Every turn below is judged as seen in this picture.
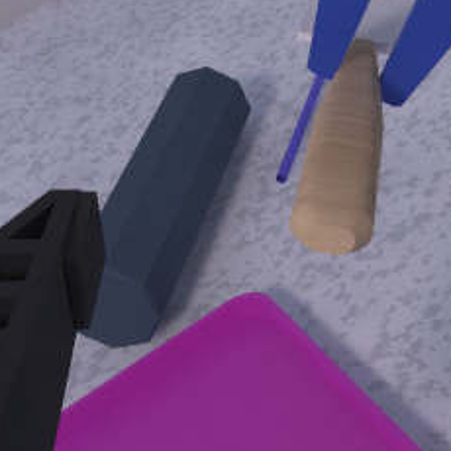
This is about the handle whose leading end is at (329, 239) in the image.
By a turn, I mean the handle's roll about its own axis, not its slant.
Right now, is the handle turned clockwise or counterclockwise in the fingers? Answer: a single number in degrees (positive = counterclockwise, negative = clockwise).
16
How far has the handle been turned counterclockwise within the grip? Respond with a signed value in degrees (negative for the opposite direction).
16
